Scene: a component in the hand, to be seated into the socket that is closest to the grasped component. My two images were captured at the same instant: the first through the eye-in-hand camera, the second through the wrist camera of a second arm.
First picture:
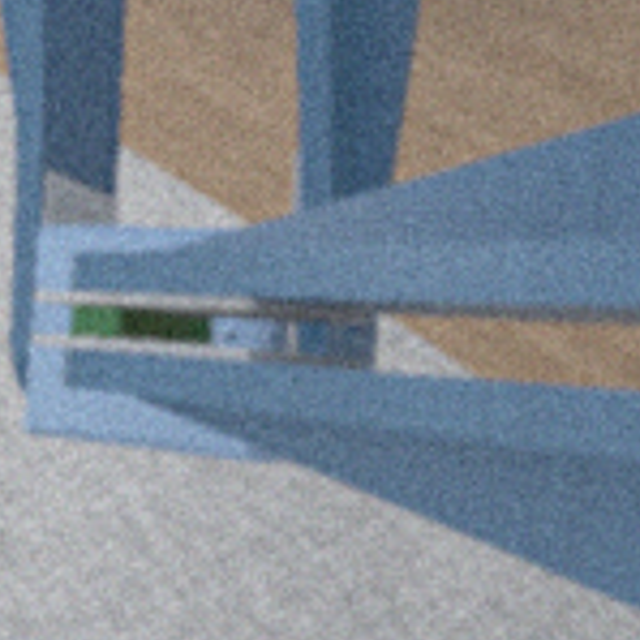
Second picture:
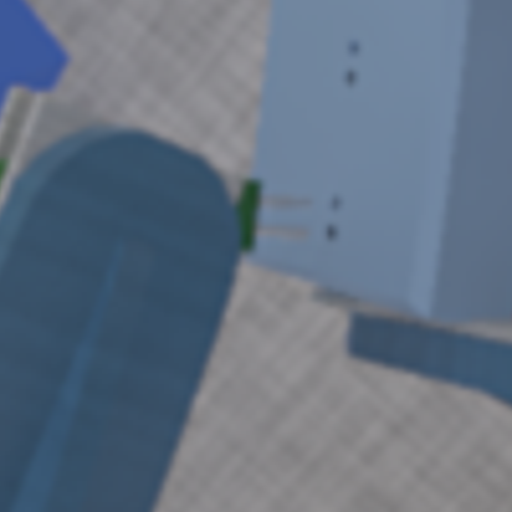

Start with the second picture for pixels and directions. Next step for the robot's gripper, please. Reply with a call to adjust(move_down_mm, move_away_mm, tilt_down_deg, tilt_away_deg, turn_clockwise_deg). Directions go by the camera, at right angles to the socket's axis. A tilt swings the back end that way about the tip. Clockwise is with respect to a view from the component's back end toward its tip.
adjust(0.0, 0.0, 0, 0, 0)

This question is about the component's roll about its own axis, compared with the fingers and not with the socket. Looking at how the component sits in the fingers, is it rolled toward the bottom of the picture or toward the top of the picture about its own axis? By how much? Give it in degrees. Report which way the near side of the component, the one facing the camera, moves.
Unclear from this view: somewhere between 10° up and 25° down. I'd look again from closer, or from another side.

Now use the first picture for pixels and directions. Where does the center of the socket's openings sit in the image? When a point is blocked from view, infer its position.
(221, 337)

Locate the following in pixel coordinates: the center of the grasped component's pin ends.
(212, 336)

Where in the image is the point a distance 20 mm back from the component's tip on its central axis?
(138, 326)

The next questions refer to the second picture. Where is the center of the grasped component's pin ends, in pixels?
(307, 217)

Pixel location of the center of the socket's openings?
(332, 218)

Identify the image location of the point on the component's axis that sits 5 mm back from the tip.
(260, 214)

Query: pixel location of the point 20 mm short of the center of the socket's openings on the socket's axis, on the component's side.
(135, 207)

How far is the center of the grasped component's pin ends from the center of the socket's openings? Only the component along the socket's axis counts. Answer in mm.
3 mm

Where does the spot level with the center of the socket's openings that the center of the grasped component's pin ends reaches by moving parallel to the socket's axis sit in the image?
(332, 218)

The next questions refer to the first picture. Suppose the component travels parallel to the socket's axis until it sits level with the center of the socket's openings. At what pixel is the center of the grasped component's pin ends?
(221, 337)
